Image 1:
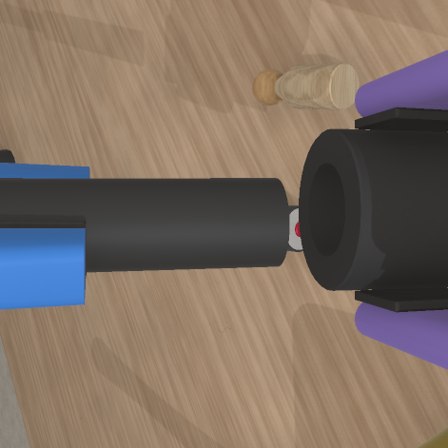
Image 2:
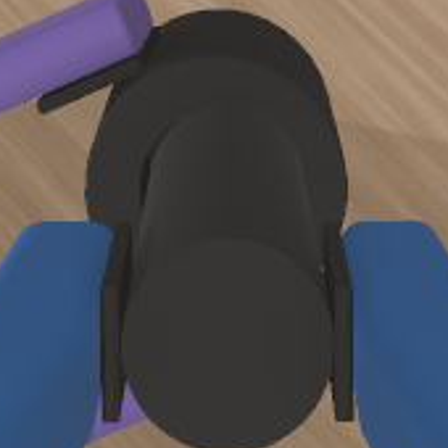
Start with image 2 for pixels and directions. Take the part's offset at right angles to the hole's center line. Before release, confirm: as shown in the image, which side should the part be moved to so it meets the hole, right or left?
Left
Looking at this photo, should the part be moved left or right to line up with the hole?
It should be moved left.
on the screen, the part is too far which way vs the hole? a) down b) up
b
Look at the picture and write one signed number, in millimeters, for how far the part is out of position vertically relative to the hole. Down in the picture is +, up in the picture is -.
-3.4 mm
